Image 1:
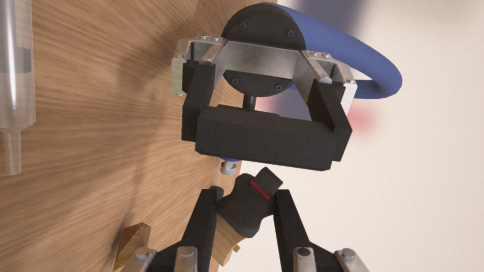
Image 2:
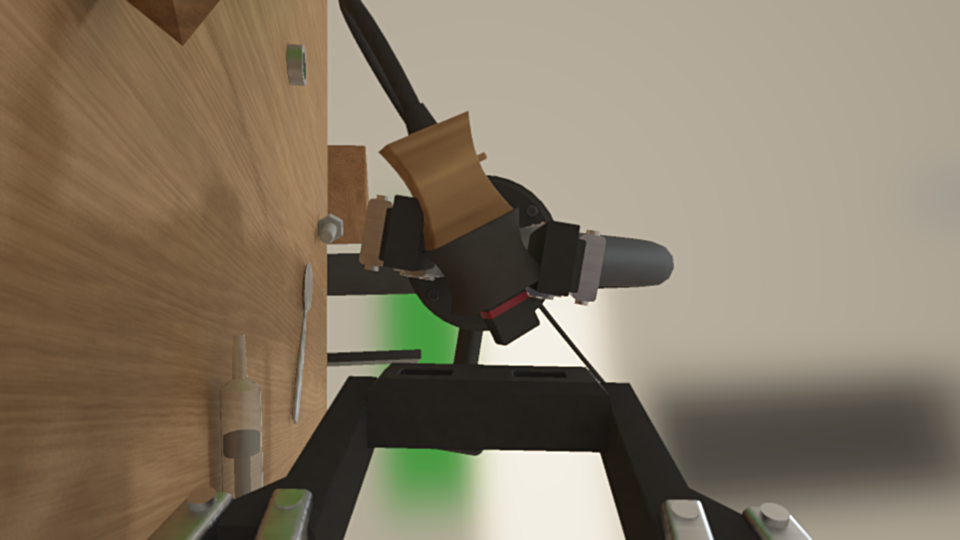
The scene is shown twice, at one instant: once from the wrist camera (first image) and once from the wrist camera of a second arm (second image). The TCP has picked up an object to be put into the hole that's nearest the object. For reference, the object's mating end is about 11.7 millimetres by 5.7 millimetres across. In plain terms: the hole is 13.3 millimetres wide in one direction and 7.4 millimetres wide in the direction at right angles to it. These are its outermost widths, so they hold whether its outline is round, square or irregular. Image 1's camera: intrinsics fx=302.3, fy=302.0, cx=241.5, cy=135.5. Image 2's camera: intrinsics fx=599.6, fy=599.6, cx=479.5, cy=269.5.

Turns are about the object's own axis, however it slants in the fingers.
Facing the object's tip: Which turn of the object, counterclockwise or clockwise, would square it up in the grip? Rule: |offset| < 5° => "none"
counterclockwise
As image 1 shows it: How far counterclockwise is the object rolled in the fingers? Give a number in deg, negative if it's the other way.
-29
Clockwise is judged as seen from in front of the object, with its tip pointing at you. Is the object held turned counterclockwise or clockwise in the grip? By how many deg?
clockwise, 29°
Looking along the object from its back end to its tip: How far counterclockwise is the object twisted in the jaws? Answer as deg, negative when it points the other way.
29
